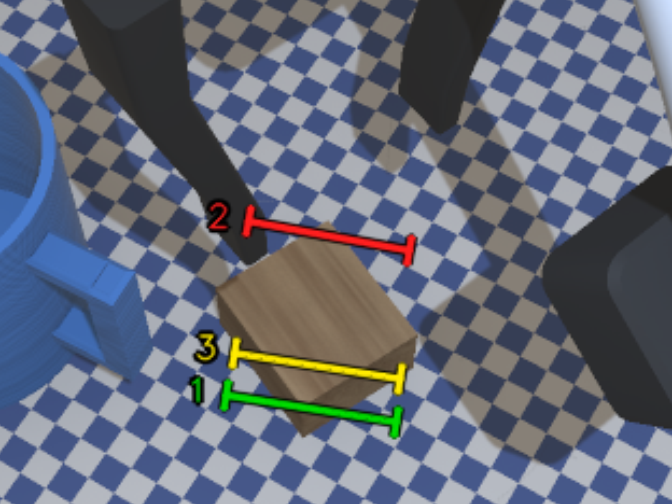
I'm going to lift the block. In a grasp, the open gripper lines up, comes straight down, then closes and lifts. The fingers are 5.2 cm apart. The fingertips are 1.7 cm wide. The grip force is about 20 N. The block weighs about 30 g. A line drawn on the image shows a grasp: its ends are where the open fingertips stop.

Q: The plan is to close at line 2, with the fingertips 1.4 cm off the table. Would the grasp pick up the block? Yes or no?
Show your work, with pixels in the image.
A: Open fingertips: (248, 221) and (409, 250)
Way in: clear.
The fingers overlap it by 1.1 cm from their tips.
They meet a corner or a slope.
That's too steep for friction to hold.
Answer: No
